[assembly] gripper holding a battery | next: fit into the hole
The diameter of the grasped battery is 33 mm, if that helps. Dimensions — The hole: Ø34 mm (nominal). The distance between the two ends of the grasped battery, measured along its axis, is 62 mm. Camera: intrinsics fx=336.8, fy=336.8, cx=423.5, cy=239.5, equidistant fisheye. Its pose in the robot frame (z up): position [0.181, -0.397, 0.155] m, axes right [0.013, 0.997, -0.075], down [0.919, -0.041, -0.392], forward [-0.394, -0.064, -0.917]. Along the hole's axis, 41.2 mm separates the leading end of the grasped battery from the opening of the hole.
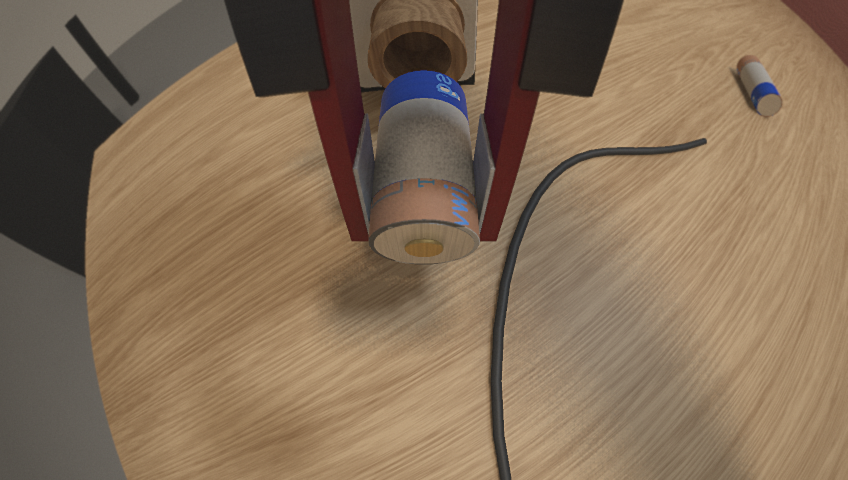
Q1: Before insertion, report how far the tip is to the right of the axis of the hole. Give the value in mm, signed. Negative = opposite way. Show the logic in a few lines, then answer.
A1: Tip at (423, 102), hole at (417, 61)
Gap along the axis ≈ 41.2 mm
Pushed straight in, it lands at (422, 45)
Its miss has a component of 5.4 px right
Scale that way ≈ 2.08 px/mm
Offset = 5.4 / 2.08 = 2.6 mm
Final answer: 2.6
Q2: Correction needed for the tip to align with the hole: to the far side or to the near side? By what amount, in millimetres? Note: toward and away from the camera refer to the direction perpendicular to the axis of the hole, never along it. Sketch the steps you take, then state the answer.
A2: Tip at (423, 102), hole at (417, 61)
Gap along the axis ≈ 41.2 mm
Pushed straight in, it lands at (422, 45)
Its miss has a component of 16.2 px to the near side
Scale that way ≈ 1.61 px/mm
Offset = 16.2 / 1.61 = 10.1 mm
Final answer: 10.1 mm to the far side
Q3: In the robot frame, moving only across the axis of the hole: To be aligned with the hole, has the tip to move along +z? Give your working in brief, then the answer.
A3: Move right ≈ -2.6 mm, along [0.00, 1.00, -0.08]
Move to the far side ≈ 10.1 mm, along [0.00, -0.08, -1.00]
z: -2.6 × -0.08 + 10.1 × -1.0 = -9.9 mm
Final answer: no
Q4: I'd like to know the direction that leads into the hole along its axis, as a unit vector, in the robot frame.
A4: [-1.00, 0.00, 0.00]
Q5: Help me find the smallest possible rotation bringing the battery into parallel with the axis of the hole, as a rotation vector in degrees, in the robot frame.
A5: [0, 1, 1]
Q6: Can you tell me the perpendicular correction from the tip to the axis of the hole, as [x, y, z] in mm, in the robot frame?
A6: [0.0, -3.4, -9.8]
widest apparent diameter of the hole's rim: 69 px
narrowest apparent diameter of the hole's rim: 53 px
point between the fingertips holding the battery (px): (423, 215)
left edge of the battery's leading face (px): (381, 103)
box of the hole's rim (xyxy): [383, 34, 451, 86]
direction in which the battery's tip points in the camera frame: [0.00, -0.91, 0.41]
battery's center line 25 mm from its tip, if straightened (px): (424, 151)
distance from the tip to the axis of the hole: 10.4 mm
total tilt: 1°
